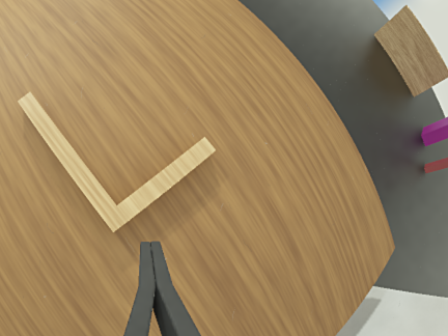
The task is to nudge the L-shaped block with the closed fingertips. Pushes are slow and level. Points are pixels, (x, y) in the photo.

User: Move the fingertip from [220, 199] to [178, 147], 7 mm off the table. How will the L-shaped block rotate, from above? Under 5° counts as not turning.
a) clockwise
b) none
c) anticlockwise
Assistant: c
